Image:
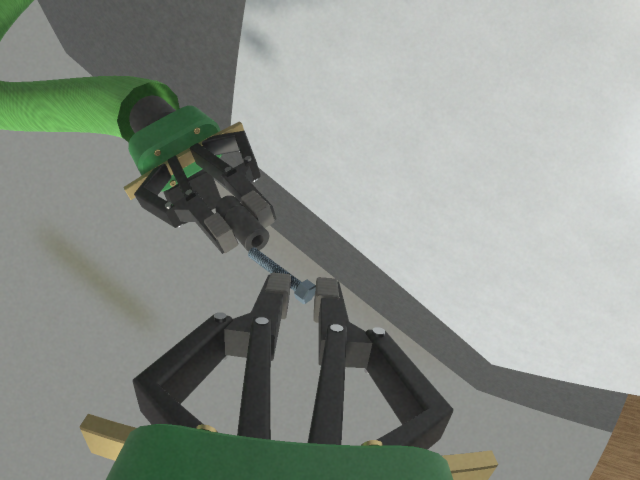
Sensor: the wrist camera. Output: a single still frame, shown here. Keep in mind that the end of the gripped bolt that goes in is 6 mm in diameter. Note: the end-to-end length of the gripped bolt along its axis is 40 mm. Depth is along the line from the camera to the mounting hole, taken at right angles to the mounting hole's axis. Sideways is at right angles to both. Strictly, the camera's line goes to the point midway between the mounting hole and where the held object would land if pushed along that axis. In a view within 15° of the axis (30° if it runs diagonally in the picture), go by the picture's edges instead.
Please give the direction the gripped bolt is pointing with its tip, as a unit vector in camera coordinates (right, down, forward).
[-0.77, -0.49, 0.42]
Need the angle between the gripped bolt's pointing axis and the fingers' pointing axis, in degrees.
57 degrees
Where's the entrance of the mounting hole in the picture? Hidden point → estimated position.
[257, 241]
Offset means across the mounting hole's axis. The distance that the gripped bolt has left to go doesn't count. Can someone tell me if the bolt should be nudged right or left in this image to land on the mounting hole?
It should be nudged right.
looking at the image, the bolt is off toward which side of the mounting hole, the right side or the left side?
the left side
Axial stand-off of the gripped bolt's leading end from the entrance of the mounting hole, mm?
5 mm
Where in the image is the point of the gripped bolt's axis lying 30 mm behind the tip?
[294, 283]
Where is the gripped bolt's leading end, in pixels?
[251, 252]
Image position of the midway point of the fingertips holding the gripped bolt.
[302, 288]
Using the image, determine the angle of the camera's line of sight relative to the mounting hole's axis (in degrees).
48 degrees
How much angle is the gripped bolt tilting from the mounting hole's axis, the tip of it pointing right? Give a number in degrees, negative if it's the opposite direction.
-10
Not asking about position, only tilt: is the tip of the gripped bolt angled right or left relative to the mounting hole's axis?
Left
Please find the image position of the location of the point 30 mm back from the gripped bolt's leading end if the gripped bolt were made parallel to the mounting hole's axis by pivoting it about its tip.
[283, 289]
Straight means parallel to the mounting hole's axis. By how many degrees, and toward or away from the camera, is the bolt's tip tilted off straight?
8 degrees, toward the camera.
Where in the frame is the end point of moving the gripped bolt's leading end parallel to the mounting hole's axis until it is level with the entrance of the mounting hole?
[247, 246]
